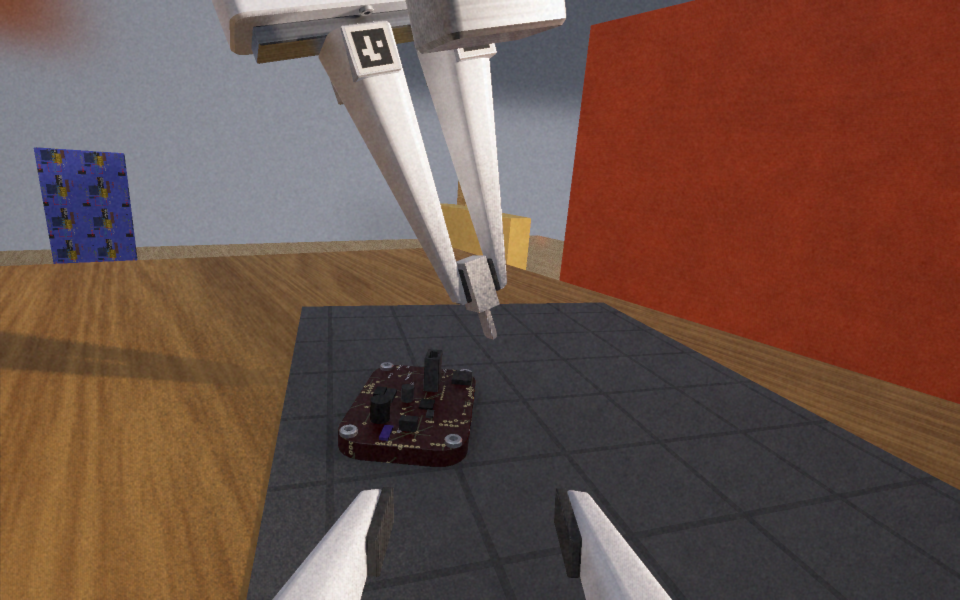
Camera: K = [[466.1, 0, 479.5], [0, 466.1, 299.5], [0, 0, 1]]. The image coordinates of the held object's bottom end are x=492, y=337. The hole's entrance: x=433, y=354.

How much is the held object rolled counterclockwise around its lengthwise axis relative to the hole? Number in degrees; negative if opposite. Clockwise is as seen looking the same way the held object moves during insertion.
31
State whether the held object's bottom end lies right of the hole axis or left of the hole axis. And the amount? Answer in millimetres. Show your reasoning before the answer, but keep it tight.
Tip at x=492, y=337, hole at x=433, y=354
Gap along the axis ≈ 9.8 mm
Pushed straight in, it lands at x=490, y=357
Its miss has a component of 56.5 px right
Scale that way ≈ 2.16 px/mm
Offset = 56.5 / 2.16 = 26.2 mm
Final answer: Right, 26.2 mm
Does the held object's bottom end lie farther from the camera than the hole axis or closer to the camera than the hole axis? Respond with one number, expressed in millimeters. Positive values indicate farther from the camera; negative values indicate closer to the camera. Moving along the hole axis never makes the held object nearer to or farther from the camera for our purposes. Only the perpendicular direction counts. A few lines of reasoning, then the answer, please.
Tip at x=492, y=337, hole at x=433, y=354
Gap along the axis ≈ 9.8 mm
Pushed straight in, it lands at x=490, y=357
Its miss has a component of 1.0 px farther from the camera
Scale that way ≈ 0.83 px/mm
Offset = 1.0 / 0.83 = 1.2 mm
Final answer: 1.2
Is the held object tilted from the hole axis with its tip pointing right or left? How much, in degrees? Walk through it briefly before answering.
Tip at x=492, y=337
30 mm back along its center line: x=473, y=275
If it were straight, that would be at x=497, y=273
The difference has a component of 23.7 px left
At about 2.25 px/mm, that's 23.7 / 2.25 = 10.5 mm
Its rear end leans asin(10.5 / 30) = 20° that way, so its tip points right
Final answer: Right, 20°
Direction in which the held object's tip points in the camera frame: [0.28, 0.93, 0.23]
